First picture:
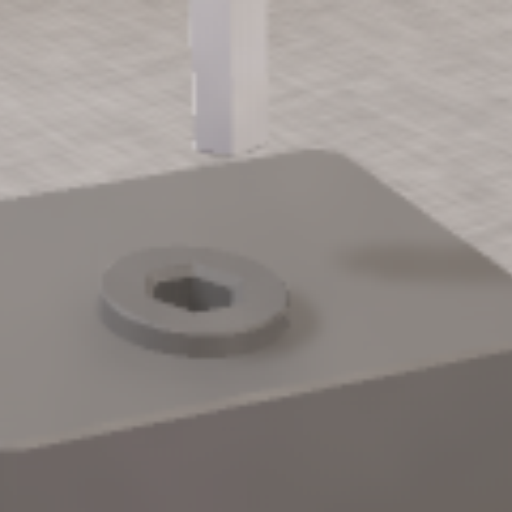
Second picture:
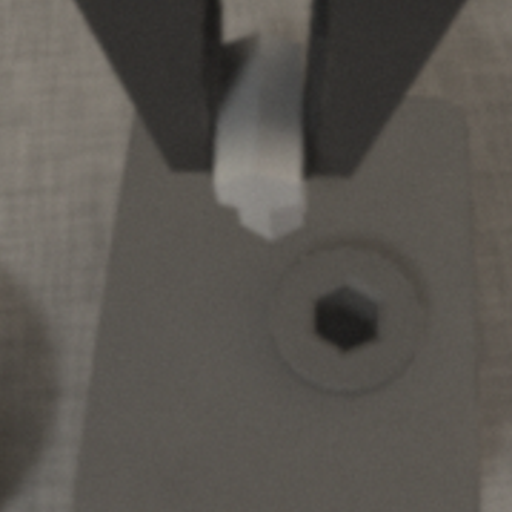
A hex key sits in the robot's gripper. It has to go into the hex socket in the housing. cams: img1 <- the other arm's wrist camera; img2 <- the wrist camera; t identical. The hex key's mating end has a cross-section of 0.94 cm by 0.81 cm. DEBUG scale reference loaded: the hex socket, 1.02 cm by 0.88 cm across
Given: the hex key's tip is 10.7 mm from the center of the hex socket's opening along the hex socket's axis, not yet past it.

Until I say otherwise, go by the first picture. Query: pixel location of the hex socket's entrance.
(194, 287)
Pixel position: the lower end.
(230, 142)
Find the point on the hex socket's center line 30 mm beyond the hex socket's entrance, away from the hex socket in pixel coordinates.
(231, 13)
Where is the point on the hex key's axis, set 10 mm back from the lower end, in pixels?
(228, 54)
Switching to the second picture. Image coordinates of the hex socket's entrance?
(347, 314)
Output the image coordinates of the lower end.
(273, 209)
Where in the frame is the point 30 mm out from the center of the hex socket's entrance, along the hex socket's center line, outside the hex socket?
(375, 204)
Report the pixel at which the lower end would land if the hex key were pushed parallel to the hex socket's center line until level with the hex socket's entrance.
(270, 246)
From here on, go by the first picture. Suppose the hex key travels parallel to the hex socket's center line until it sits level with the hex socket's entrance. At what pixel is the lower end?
(218, 232)
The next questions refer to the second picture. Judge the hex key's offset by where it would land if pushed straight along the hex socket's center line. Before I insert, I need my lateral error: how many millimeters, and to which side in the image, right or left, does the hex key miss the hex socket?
12 mm, left
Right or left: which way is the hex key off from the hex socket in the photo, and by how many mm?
Left, 12 mm
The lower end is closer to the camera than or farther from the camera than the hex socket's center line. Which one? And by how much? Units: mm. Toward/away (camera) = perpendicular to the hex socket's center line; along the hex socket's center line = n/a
farther, 9 mm
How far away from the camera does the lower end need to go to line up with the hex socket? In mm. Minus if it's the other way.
-9
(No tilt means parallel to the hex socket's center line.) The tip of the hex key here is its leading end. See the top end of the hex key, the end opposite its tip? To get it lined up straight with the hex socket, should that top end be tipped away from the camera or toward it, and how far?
Away from the camera, 9 degrees.
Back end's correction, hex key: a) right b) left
a
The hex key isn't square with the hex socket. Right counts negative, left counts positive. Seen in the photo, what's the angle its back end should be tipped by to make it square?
-3°
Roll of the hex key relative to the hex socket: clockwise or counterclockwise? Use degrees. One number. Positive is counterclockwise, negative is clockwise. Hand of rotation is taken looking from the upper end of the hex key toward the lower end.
2
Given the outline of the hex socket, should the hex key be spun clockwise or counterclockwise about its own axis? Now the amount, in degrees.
clockwise, 2°
